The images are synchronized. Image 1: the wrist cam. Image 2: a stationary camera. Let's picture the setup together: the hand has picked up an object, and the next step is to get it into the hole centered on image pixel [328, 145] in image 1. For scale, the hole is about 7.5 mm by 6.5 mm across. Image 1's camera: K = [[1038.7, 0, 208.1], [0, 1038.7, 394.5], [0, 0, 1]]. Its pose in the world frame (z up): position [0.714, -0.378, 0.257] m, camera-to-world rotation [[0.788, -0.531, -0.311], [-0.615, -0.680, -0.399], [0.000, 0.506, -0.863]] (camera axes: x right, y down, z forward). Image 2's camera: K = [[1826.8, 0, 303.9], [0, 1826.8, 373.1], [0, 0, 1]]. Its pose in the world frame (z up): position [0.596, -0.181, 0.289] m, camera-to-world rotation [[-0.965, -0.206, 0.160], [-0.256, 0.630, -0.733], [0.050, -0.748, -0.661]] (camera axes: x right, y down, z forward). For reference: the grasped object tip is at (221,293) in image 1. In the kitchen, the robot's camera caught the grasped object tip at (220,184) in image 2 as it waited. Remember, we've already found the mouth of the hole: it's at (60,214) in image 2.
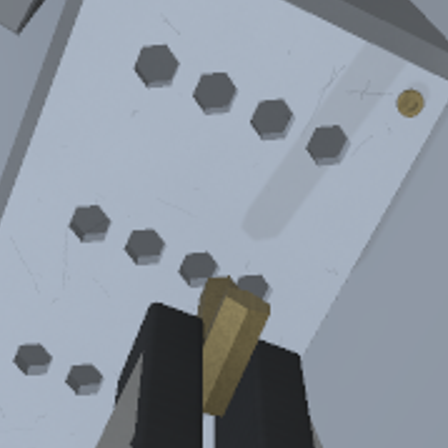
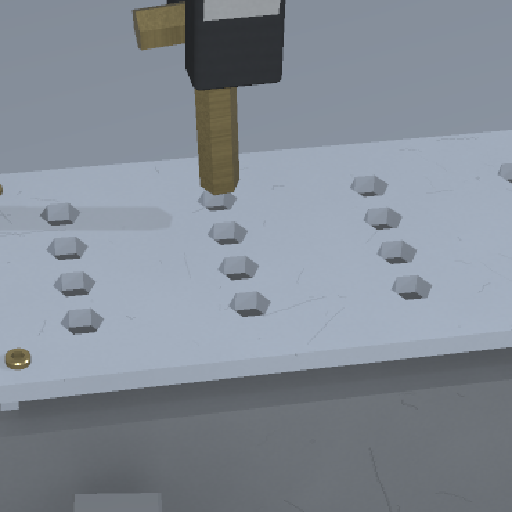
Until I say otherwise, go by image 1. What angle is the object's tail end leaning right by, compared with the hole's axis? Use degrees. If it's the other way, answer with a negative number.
-2

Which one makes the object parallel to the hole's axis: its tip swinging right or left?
left

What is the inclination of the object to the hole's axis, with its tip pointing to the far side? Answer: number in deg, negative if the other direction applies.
6

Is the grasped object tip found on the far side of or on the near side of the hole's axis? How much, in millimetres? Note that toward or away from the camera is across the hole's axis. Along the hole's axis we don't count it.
far side, 19.5 mm

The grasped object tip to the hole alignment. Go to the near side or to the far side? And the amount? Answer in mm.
near side, 19.5 mm
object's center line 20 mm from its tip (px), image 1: (216,337)
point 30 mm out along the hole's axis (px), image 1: (349,210)
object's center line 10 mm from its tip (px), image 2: (217,140)
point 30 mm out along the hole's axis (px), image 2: (53,72)
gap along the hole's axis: 8.2 mm
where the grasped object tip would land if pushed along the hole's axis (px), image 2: (219,221)
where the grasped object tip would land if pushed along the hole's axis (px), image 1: (220,274)

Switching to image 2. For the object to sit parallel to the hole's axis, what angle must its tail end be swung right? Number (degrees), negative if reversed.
3

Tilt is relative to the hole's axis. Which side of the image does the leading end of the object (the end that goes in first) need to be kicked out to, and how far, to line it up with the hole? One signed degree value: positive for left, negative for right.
3°
